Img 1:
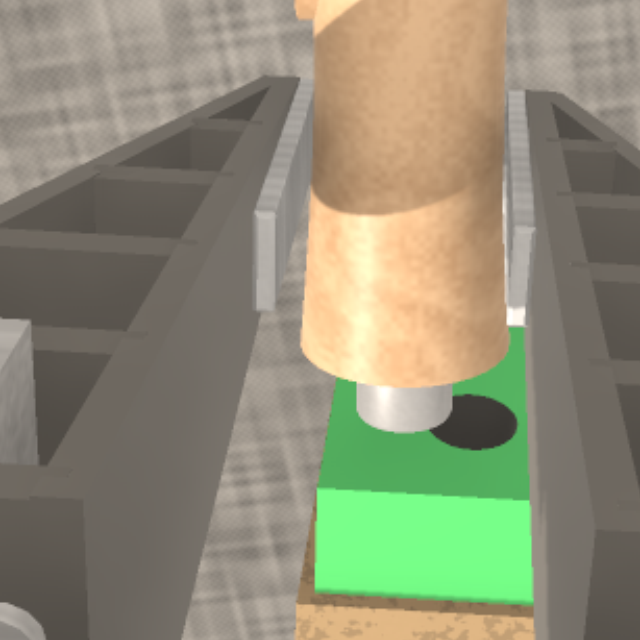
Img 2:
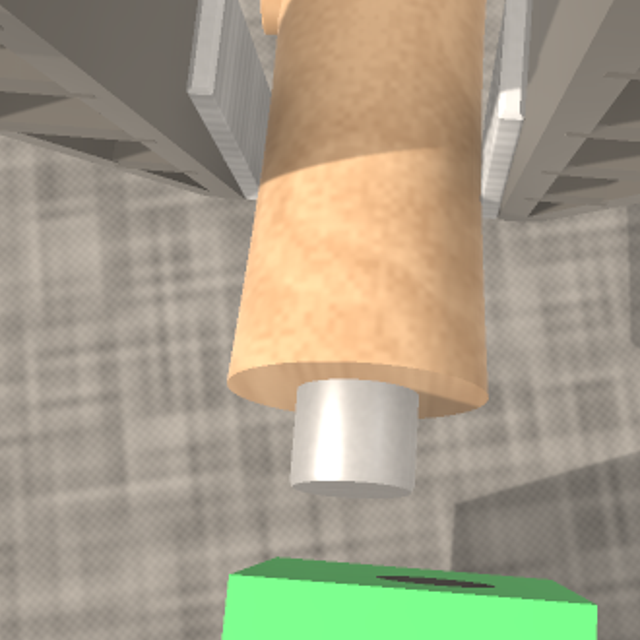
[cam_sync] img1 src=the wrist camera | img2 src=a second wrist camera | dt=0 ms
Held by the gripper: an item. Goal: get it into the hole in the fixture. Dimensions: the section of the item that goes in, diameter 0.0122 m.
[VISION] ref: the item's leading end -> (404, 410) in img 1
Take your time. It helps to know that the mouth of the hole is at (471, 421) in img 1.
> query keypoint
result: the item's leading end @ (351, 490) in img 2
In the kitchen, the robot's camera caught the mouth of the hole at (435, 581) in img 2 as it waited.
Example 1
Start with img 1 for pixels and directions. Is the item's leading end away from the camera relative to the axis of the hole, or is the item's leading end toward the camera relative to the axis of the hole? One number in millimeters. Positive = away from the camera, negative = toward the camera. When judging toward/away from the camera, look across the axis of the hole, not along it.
-10.6

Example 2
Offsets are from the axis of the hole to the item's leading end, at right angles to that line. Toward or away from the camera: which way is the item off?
Toward the camera

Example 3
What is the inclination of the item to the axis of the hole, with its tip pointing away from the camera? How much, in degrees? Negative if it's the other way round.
-7

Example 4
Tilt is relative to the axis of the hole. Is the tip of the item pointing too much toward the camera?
Yes

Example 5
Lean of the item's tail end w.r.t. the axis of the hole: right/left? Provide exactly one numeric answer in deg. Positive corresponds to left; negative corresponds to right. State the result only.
2

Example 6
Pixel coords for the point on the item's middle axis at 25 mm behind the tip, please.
(407, 222)

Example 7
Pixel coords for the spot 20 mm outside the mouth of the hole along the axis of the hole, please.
(480, 292)

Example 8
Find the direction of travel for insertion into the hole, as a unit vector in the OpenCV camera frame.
[-0.05, 0.94, 0.33]

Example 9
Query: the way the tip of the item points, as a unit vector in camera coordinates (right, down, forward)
[-0.02, 0.98, 0.20]

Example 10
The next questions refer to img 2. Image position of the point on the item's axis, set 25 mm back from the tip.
(367, 247)

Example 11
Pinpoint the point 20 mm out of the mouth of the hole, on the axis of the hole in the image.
(450, 388)

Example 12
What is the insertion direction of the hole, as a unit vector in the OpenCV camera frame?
[-0.08, 0.97, -0.23]

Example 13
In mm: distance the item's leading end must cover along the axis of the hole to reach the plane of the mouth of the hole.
8.5 mm

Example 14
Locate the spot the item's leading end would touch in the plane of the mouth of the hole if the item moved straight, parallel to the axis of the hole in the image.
(343, 580)

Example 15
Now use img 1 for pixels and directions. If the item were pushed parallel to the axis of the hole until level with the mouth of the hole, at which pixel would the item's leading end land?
(401, 466)
